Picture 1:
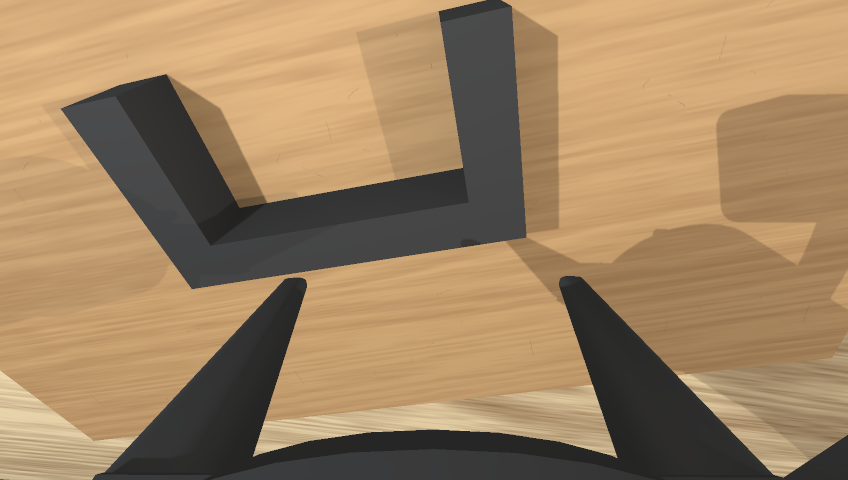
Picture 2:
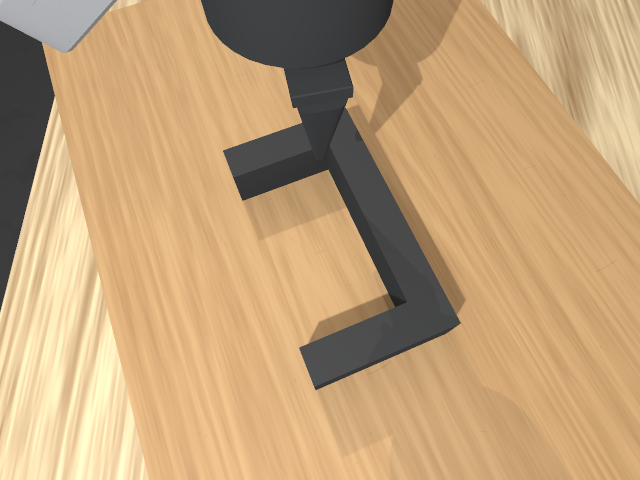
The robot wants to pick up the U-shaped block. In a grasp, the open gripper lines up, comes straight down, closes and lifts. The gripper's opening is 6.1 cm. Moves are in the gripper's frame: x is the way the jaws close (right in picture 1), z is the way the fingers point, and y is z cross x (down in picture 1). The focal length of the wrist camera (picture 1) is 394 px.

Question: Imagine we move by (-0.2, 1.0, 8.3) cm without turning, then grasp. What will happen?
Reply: A finger hits the U-shaped block on the way in.

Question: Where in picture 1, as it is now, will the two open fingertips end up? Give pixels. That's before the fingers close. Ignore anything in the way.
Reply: (356, 171) and (498, 170)

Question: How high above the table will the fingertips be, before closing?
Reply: 1.3 cm
